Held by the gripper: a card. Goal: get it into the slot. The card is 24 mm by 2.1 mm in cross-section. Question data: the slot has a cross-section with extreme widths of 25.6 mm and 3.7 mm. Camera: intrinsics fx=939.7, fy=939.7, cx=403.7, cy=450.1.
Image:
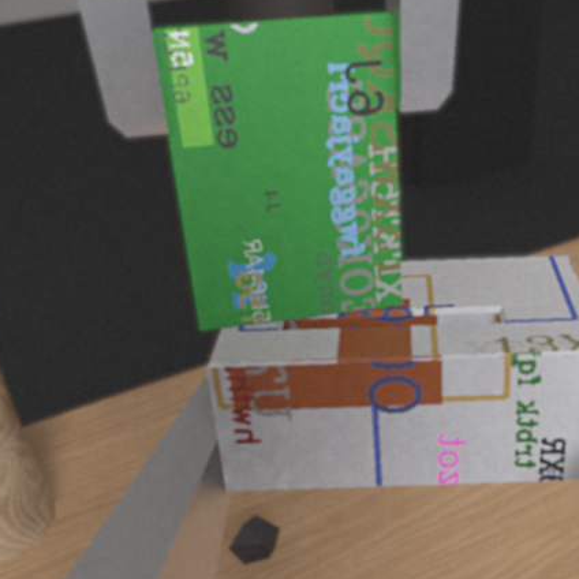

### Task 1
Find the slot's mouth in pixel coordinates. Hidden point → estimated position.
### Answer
(391, 317)

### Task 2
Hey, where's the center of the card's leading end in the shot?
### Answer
(302, 315)

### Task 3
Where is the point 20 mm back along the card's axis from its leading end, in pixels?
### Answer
(285, 143)

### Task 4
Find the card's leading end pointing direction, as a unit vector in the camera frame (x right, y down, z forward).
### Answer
[0.03, 0.84, 0.54]

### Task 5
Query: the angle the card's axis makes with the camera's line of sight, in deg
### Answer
66.1

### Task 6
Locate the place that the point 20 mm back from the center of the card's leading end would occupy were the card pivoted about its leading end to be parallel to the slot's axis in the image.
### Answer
(285, 143)

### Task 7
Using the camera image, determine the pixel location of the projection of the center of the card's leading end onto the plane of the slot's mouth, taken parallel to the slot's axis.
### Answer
(302, 316)

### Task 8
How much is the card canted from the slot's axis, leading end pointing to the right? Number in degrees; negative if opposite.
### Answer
0.0

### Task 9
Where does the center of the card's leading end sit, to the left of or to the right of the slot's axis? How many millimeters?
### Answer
10.5 mm left

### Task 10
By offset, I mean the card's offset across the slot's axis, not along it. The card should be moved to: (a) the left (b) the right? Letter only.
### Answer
b

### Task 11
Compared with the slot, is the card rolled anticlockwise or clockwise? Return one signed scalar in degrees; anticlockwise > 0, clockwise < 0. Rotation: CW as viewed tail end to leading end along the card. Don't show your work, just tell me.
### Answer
13.3

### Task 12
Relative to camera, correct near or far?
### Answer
Near
